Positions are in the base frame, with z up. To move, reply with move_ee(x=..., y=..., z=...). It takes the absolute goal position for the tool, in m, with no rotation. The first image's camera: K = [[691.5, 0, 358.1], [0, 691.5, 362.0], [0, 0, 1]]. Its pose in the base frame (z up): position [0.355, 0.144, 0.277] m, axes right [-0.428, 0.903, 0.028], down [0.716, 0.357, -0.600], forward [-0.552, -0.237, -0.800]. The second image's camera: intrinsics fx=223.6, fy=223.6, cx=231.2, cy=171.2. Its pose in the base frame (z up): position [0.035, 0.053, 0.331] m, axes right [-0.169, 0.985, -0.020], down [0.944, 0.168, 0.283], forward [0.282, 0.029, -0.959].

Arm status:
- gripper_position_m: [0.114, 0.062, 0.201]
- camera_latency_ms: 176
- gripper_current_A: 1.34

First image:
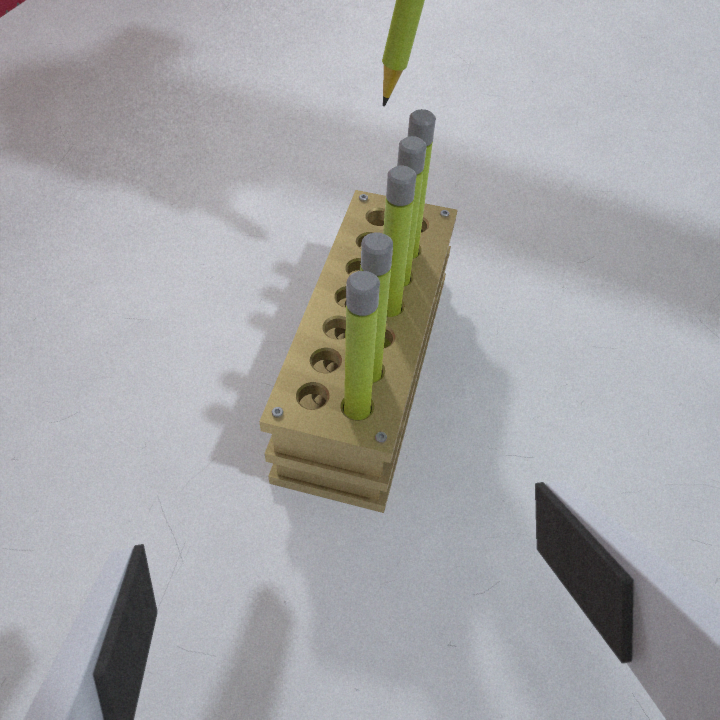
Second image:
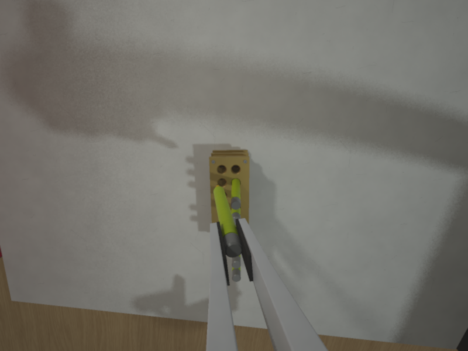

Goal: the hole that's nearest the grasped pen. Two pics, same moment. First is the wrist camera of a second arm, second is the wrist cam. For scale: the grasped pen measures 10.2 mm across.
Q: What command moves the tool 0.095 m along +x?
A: move_ee(x=0.209, y=0.062, z=0.201)
